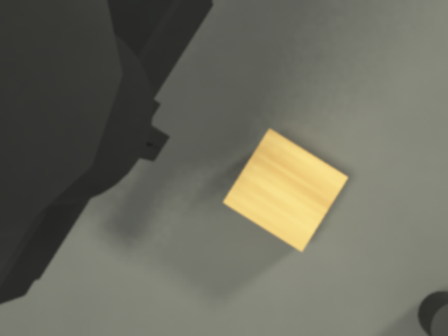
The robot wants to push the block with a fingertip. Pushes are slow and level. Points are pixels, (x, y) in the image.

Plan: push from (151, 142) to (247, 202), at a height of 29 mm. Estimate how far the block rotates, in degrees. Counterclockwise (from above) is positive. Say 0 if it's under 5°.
13
